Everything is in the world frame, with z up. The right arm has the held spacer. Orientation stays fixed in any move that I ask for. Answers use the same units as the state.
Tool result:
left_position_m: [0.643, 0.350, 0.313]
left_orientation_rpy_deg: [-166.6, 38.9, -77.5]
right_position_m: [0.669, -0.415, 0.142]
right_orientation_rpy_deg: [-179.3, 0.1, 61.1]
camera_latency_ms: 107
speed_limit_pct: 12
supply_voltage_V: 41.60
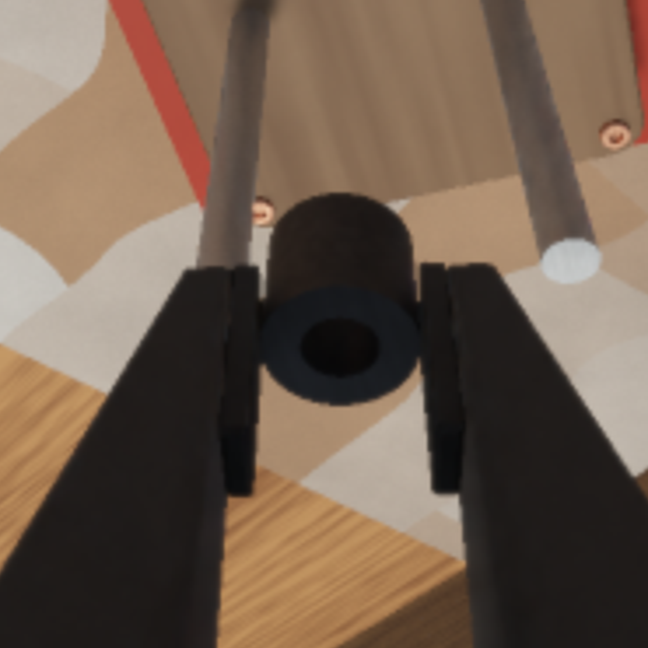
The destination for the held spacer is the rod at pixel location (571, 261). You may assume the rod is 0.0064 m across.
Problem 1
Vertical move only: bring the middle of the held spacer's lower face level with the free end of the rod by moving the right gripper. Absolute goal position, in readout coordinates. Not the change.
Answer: [0.669, -0.415, 0.133]

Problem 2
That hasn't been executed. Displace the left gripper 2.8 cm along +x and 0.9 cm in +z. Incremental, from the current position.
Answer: [0.028, 0.000, 0.009]
